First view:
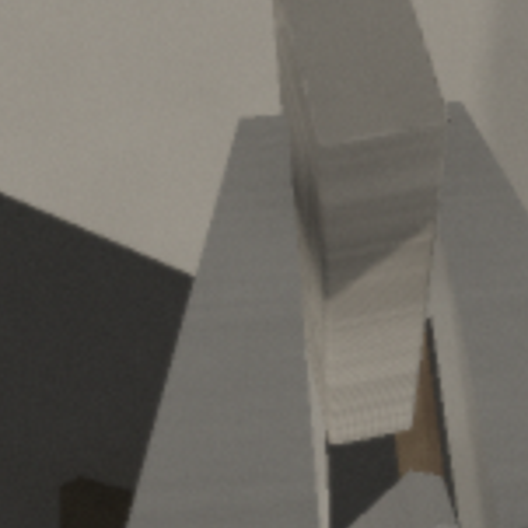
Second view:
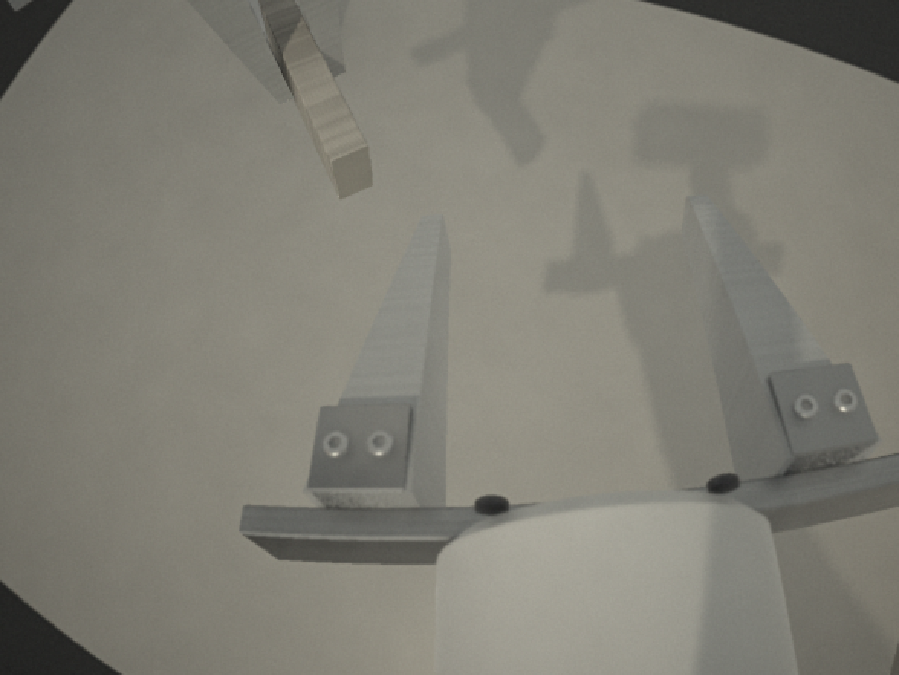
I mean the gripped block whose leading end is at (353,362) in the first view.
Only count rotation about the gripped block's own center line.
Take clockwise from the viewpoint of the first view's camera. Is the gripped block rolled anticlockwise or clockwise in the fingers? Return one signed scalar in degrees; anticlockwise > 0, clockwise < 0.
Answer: 8
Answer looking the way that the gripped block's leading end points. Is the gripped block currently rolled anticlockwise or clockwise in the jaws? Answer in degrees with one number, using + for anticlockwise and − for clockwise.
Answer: 8
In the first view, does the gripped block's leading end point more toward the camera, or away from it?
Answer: Away
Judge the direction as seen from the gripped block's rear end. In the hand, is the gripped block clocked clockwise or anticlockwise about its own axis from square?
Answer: Anticlockwise
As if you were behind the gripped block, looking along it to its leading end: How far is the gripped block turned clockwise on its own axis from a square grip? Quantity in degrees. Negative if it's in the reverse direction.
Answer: -8
